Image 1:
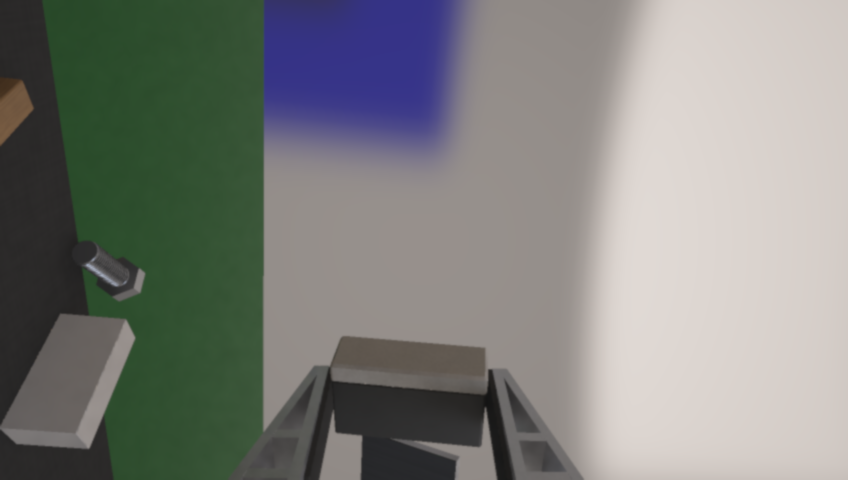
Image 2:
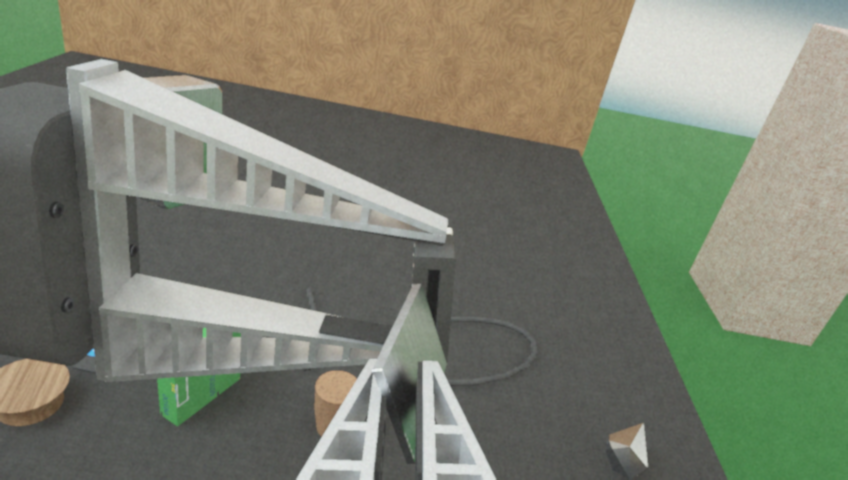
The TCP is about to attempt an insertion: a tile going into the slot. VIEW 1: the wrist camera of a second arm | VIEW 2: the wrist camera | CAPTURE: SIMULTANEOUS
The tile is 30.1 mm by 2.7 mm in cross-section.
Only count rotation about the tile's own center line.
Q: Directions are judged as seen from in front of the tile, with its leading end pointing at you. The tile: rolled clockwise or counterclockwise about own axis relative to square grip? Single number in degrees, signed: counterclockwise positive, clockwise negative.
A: -19.1
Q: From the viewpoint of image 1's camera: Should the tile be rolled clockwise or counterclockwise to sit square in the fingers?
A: counterclockwise
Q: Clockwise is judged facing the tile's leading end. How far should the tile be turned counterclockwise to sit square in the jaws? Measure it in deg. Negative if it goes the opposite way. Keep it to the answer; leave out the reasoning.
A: +19.1
